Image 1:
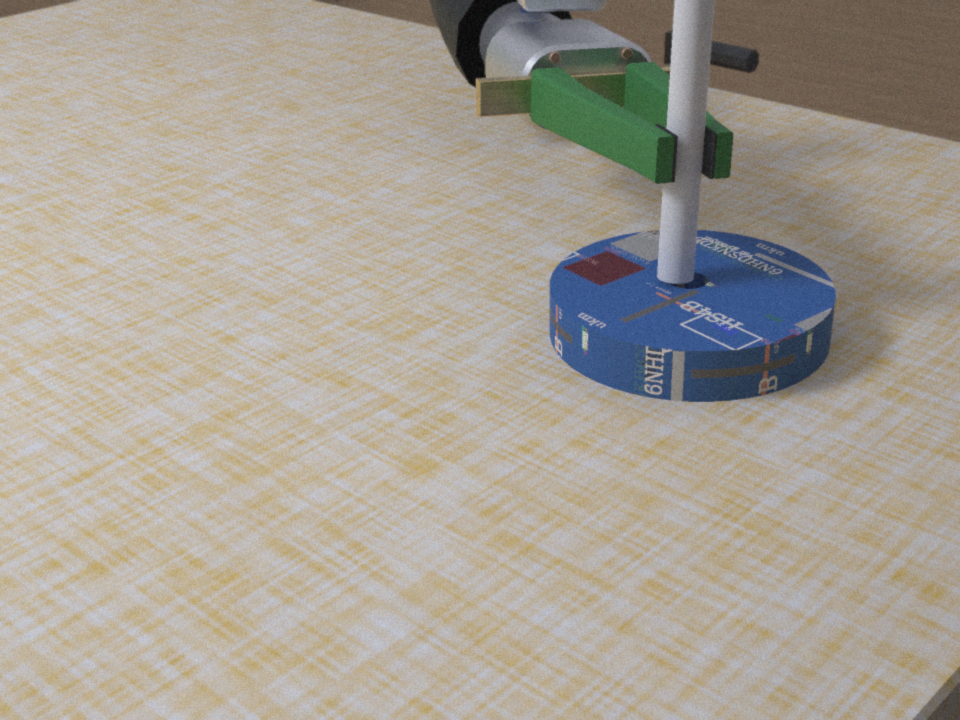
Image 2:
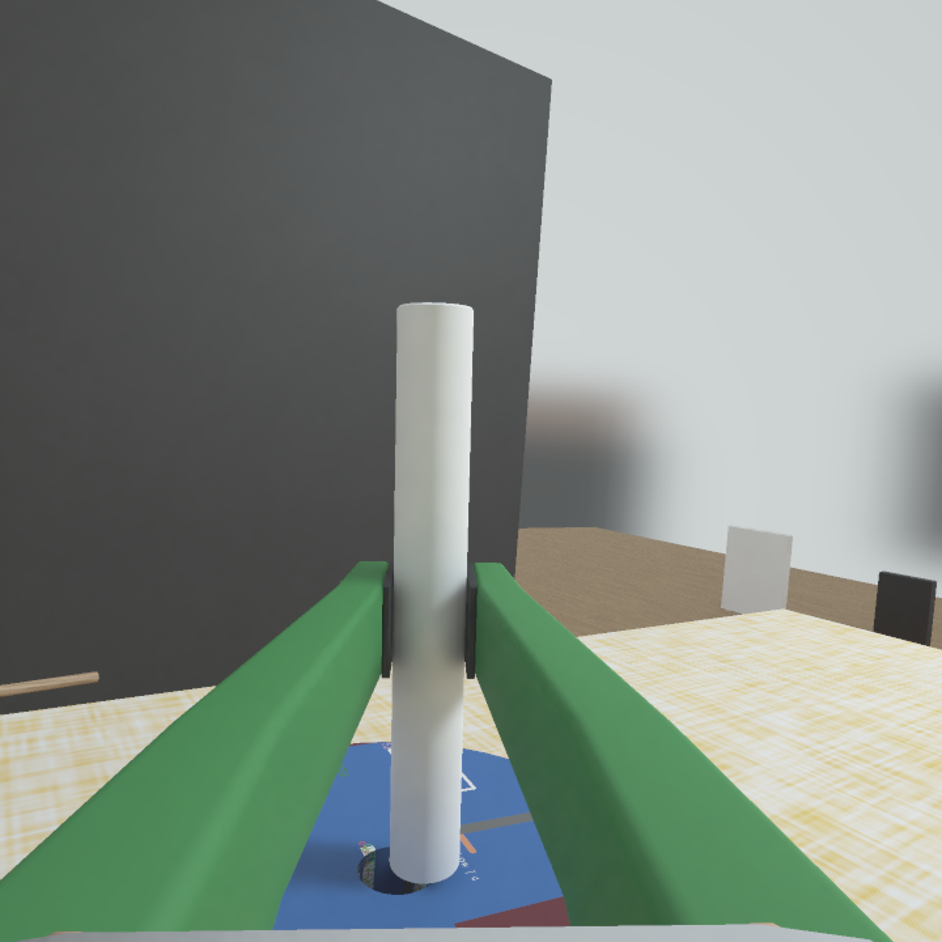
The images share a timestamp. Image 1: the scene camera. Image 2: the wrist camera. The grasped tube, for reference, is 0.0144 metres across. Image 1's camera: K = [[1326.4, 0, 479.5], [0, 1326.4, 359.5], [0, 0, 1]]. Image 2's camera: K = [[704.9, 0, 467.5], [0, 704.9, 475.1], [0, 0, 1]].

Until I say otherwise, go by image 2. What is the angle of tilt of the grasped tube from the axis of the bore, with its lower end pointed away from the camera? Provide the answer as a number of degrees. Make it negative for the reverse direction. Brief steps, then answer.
If it were straight, the grasped tube would be seen about 58° from end-on
It's seen about 55° from end-on
Its tail end leans 58 - 55 = 3° closer to the camera, so its lower end points farther from the camera
Final answer: 3

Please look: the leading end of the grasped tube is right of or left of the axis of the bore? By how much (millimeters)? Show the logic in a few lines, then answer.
Lower end at [424, 859], bore at [397, 869]
Gap along the axis ≈ 2.2 mm
Pushed straight in, it lands at [423, 870]
Its miss has a component of 26.9 px right
Scale that way ≈ 4.86 px/mm
Offset = 26.9 / 4.86 = 5.5 mm
Final answer: 5.5 mm right

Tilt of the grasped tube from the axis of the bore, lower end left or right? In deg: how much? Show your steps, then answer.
Lower end at [424, 859]
50 mm back along its center line: [429, 624]
If it were straight, that would be at [441, 620]
The difference has a component of 11.7 px left
At about 5.0 px/mm, that's 11.7 / 5.0 = 2.3 mm
Its tail end leans asin(2.3 / 50) = 3° that way, so its lower end points right
Final answer: 3° right

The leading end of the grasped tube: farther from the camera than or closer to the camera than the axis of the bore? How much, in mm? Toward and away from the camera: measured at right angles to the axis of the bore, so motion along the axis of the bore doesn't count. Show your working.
Image 2: lower end at [424, 859], bore at [397, 869]
Image 1: lower end at [675, 277], bore at [687, 280]
Let g be the gap along the axis, d the offset away from image 2's camera, and s the offset to the right in image 2
s ≈ 5.5 mm
In image 2 it looks 1.9 mm out along the axis: 0.84 g + 0.54 d - 0.01 s = 1.9
In image 1 it looks 1.0 mm out along the axis: 0.91 g - 0.39 d - 0.17 s = 1.0
Solving: g = 2.2 mm, d = 0.2 mm
Final answer: 0.2 mm farther

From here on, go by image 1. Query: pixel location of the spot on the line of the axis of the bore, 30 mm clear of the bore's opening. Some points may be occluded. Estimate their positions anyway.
[691, 210]

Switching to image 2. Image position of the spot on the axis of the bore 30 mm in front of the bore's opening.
[406, 726]

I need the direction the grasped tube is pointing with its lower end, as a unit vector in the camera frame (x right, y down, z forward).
[-0.03, 0.99, 0.11]

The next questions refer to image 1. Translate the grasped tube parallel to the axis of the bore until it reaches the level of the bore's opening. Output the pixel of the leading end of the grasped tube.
[675, 282]
